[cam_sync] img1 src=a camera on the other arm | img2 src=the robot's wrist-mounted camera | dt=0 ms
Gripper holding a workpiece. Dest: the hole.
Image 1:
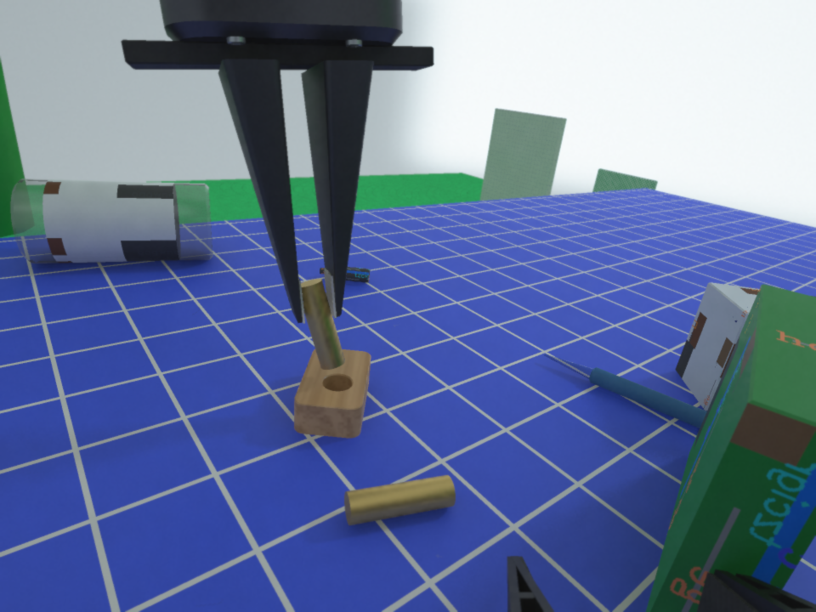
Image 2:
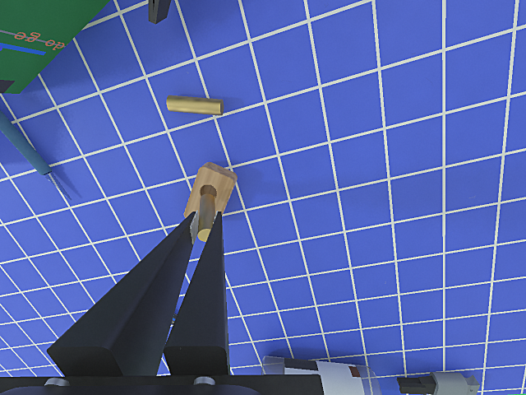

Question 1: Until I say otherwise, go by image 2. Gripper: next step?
Swing the workpiece's tail end 15 degrees left and 13 degrees up in the image, pivoting on its tip. Shift the workpiece 1.5 mm left and 2.2 mm up in the image. Then guide it straight in.
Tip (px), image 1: x=333, y=364
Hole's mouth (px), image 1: x=337, y=382
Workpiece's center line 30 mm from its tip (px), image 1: x=312, y=293
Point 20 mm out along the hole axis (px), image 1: x=339, y=338
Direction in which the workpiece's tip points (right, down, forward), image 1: [0.22, 0.93, 0.30]
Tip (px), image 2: x=207, y=199
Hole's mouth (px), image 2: x=208, y=192
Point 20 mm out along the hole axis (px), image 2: x=198, y=204
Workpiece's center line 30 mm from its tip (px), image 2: x=206, y=230
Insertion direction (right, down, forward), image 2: [0.08, -0.38, 0.92]
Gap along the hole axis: 7.3 mm
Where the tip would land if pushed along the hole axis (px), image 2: x=210, y=195
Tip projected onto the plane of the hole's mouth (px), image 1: x=332, y=379
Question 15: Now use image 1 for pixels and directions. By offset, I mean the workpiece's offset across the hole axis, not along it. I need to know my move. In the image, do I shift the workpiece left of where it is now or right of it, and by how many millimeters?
Right of it, 2.1 mm
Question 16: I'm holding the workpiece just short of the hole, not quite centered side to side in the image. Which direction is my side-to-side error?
Leftward.
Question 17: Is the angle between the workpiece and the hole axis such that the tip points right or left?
Right
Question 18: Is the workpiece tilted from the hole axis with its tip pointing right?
Yes
